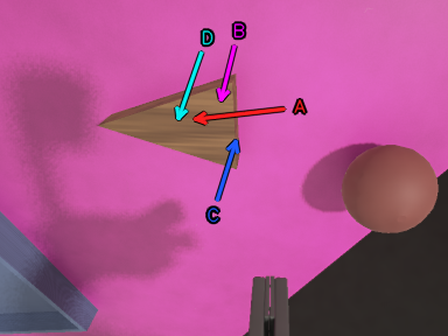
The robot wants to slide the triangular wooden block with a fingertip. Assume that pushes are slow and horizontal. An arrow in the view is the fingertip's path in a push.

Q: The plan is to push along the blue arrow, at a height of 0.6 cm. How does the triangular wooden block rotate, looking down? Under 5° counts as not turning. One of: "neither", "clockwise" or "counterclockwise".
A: counterclockwise
